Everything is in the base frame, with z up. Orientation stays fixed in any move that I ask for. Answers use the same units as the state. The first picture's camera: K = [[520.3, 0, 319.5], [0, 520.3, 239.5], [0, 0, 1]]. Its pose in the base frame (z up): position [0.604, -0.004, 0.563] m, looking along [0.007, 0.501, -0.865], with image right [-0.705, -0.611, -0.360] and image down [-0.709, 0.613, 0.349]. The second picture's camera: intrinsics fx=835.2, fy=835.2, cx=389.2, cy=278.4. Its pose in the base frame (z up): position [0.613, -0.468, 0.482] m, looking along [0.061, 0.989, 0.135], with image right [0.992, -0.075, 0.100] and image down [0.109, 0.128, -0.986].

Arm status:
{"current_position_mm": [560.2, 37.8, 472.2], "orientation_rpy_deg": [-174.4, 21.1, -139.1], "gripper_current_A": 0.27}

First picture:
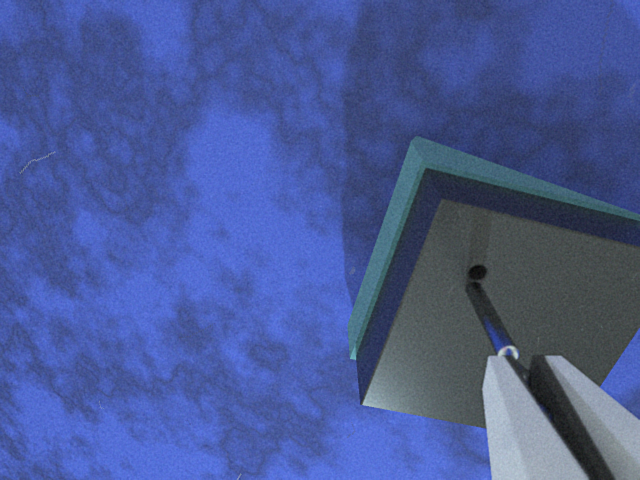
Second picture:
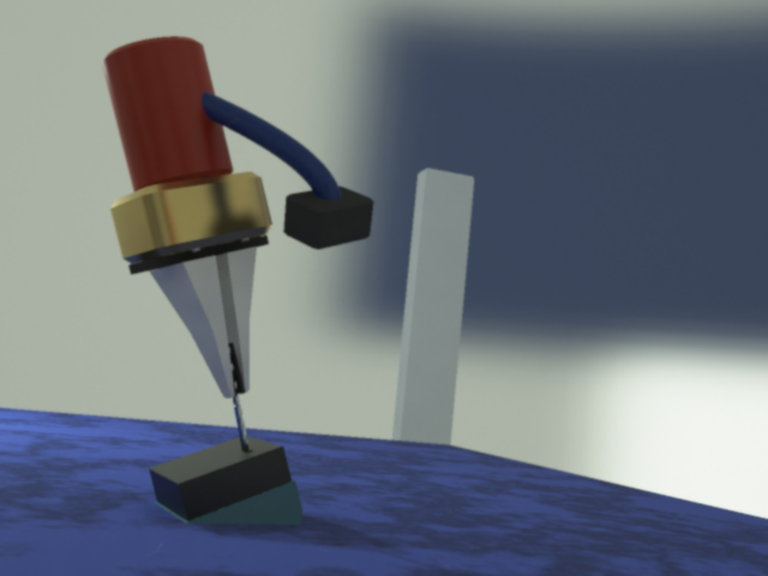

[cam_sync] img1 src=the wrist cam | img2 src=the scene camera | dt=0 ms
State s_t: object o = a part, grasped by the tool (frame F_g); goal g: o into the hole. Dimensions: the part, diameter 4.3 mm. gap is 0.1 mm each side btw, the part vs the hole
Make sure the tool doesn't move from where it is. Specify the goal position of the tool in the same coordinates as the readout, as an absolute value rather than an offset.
[560.2, 37.8, 472.2]
